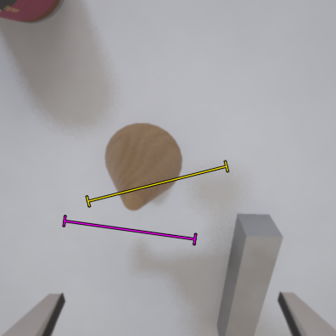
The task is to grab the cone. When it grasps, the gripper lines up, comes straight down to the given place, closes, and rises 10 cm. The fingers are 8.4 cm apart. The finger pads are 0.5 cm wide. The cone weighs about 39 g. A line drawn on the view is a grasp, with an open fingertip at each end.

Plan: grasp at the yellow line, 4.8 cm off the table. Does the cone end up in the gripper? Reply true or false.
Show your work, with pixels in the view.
Open fingertips: [88, 201] and [226, 166]
Way in: clear.
The fingers overlap it by 1.4 cm from their tips.
Width at the pads: 2.0 cm
Once gripped, the pads press on it about 20° from head-on.
Weight: about 39 g
Center of mass: [141, 171], 0.1 cm horizontally from the middle of where it's gripped
The pads can hold that.
Answer: true
